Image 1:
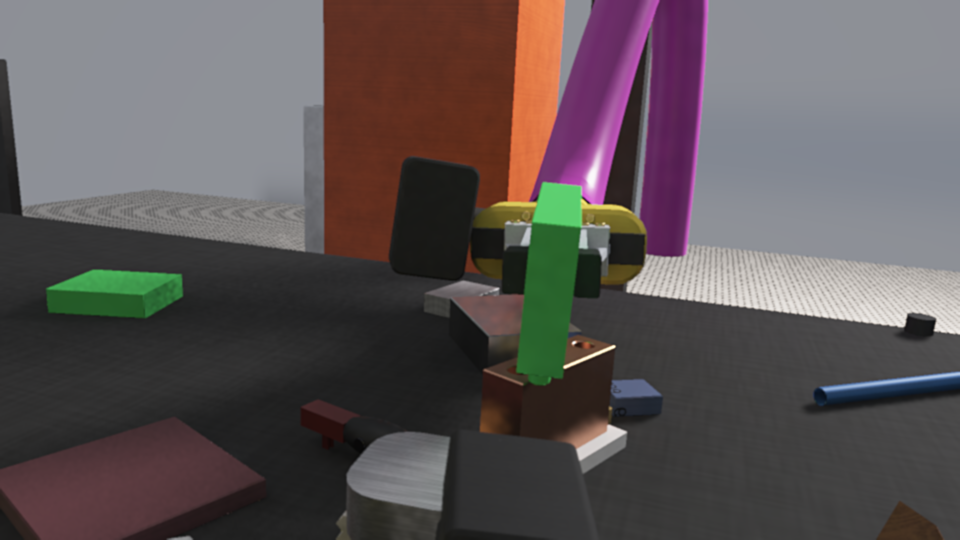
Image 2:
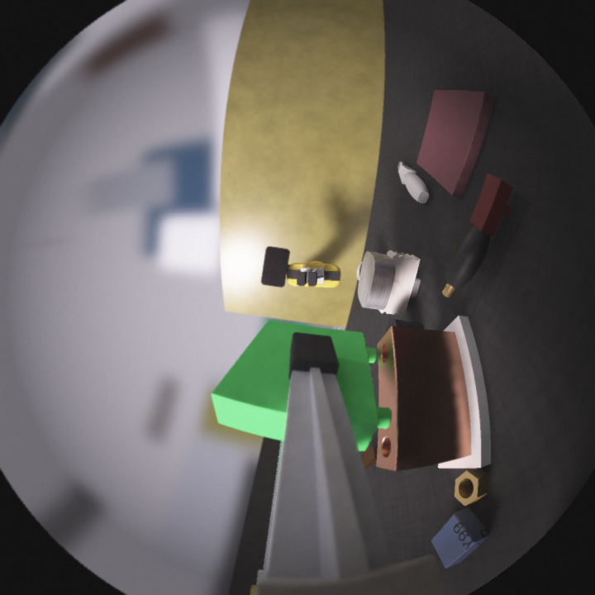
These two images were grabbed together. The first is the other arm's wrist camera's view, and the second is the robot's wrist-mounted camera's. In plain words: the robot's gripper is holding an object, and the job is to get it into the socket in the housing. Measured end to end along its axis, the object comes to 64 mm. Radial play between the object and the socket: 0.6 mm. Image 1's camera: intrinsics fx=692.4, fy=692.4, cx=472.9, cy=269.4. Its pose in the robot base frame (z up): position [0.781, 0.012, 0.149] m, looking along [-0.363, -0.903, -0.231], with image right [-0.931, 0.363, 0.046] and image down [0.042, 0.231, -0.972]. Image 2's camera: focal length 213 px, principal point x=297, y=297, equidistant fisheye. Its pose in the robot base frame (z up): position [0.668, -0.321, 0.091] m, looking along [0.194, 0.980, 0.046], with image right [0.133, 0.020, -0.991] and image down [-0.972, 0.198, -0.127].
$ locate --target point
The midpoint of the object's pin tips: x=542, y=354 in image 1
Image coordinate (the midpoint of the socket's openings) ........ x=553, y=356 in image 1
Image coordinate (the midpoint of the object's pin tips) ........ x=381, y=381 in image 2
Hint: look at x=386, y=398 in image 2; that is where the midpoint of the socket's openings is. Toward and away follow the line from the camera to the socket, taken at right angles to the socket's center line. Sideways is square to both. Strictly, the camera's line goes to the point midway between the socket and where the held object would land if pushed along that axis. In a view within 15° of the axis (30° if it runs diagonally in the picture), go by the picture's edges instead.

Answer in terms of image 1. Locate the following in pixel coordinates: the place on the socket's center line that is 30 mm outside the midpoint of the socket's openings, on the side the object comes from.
x=558, y=287
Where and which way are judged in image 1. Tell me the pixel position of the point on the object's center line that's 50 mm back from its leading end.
x=555, y=237
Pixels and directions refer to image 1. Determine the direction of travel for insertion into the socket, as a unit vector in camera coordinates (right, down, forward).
[-0.05, 0.97, 0.23]
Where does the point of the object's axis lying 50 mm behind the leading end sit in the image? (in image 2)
x=275, y=367
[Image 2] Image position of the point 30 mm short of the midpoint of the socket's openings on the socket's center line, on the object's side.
x=322, y=394
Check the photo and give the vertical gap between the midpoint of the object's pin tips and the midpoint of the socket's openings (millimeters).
2.8 mm
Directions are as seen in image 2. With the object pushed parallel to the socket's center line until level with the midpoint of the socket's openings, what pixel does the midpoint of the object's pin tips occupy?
x=386, y=381
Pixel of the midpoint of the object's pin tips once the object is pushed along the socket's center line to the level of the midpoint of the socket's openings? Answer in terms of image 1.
x=541, y=361
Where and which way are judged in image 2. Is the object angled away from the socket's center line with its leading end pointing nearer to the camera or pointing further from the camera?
Nearer
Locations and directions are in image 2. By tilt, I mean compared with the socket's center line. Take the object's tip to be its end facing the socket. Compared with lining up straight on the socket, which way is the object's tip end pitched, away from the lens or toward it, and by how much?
Toward the lens, 6°
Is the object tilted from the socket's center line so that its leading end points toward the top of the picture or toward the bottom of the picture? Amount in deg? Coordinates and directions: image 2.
Down, 2°
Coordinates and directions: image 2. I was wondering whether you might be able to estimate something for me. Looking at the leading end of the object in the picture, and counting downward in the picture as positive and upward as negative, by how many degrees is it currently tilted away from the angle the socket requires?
+2°
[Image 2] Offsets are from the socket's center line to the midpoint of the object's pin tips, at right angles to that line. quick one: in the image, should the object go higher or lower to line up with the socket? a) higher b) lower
b
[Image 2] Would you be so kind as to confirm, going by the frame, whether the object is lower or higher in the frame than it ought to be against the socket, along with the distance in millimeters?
Higher, 7.7 mm
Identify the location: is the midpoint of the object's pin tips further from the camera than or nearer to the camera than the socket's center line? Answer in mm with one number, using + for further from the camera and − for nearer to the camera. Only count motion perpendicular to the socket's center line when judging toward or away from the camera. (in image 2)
1.9
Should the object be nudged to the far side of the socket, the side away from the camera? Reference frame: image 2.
No
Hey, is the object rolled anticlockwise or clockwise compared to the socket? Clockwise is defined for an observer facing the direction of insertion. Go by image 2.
Anticlockwise
